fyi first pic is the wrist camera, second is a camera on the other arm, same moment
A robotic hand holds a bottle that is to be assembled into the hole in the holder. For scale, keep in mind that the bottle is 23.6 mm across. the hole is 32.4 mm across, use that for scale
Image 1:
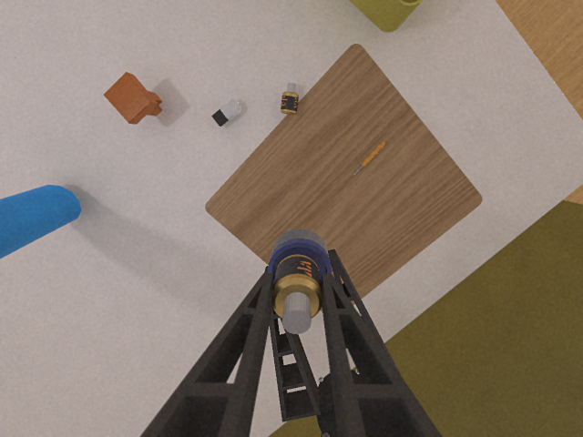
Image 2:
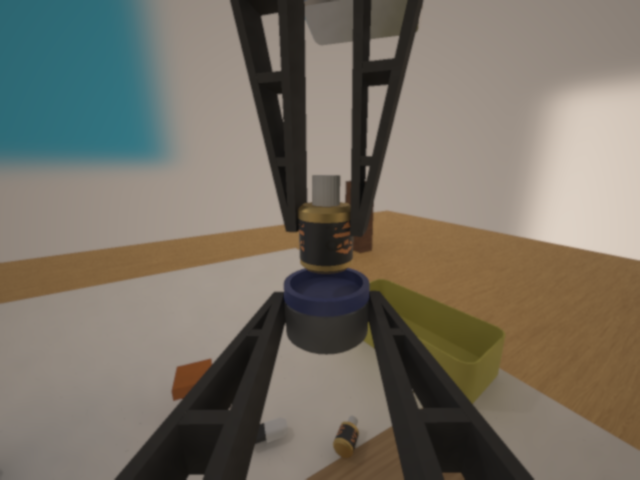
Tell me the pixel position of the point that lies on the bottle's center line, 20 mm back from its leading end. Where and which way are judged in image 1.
(297, 293)
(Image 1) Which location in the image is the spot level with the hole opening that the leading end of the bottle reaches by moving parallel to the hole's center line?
(297, 267)
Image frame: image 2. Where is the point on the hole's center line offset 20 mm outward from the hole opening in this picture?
(326, 237)
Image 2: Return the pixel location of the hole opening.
(326, 280)
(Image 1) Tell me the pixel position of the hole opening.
(299, 272)
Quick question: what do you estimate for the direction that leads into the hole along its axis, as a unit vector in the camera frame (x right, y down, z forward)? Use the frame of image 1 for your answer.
[0.00, -0.28, 0.96]
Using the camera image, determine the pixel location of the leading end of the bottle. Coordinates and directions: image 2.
(326, 265)
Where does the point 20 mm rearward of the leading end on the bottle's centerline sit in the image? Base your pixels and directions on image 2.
(326, 221)
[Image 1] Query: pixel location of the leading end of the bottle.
(297, 272)
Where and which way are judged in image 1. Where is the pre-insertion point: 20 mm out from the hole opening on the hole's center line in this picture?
(299, 292)
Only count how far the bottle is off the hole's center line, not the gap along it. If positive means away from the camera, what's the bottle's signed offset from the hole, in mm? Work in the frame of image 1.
-3 mm
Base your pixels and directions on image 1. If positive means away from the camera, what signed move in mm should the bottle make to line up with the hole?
+3 mm
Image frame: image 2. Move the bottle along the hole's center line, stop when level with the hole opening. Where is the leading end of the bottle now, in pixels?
(326, 277)
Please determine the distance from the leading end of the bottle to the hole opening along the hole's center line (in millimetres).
6 mm
